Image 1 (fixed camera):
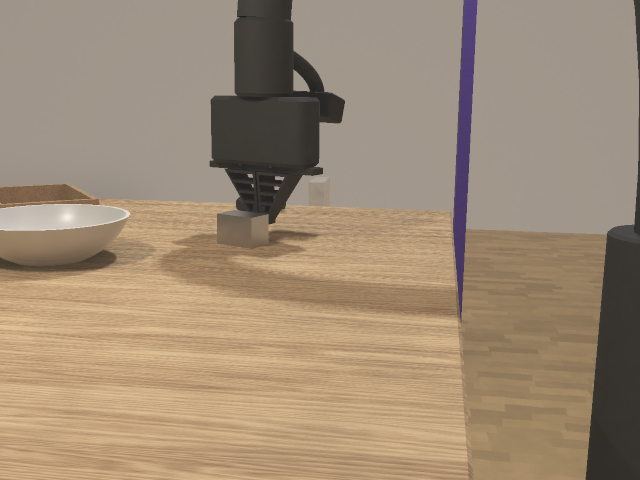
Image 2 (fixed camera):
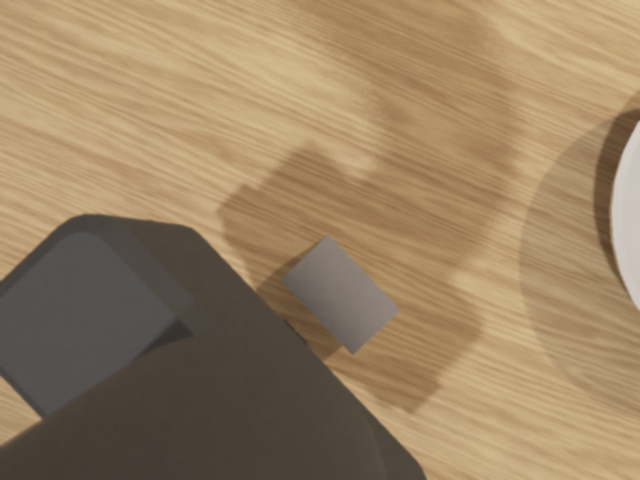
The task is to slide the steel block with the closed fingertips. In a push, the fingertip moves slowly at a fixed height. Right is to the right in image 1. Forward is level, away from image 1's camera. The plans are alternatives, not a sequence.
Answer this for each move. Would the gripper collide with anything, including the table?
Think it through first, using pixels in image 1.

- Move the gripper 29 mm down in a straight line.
Path of the gripper's tip: (264, 223) to (264, 254)
Height above the table: 14 mm to -15 mm
After 15 mm, a finger hits the table at (268, 237).
Answer: Yes

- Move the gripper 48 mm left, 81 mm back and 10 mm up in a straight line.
Path of the gripper's tip: (264, 223) to (197, 228)
Height above the table: 14 mm to 24 mm
After 10 mm, a finger hits the steel block at (247, 211).
Answer: Yes
